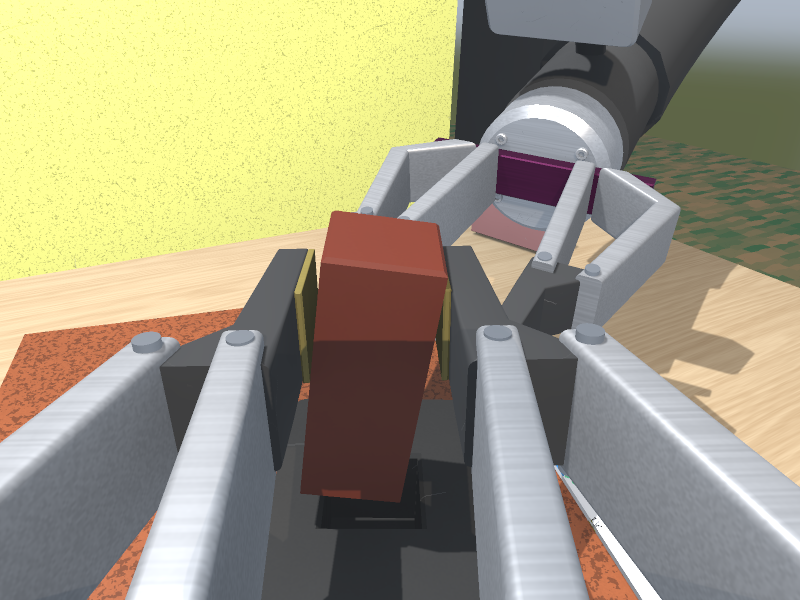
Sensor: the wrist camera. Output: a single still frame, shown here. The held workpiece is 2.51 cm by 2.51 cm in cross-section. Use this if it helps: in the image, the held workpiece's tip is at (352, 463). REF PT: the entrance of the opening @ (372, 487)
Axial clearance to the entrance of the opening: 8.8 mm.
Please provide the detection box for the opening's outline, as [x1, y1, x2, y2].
[320, 455, 422, 525]
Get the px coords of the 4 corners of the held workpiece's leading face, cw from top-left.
(314, 428), (395, 436), (395, 501), (303, 493)
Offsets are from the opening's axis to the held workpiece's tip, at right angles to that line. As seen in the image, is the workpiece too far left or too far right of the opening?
Too far left
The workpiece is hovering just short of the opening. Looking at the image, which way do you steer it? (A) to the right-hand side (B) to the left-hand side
A
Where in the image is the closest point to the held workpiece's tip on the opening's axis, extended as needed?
(372, 463)
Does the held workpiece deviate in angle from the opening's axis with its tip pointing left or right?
left
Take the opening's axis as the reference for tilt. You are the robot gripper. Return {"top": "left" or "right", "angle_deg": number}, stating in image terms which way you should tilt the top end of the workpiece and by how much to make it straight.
{"top": "left", "angle_deg": 7}
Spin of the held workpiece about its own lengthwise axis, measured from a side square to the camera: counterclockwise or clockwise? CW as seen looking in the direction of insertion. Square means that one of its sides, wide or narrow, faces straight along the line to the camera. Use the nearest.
counterclockwise
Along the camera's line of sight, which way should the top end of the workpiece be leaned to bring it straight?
Away from the camera
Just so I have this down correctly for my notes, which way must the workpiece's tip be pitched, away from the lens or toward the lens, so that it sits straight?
Toward
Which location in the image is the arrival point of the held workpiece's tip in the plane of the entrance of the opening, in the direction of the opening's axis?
(352, 487)
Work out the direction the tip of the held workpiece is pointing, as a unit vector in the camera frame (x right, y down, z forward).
[-0.14, 0.85, 0.50]
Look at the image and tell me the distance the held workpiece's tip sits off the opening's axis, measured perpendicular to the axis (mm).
5 mm
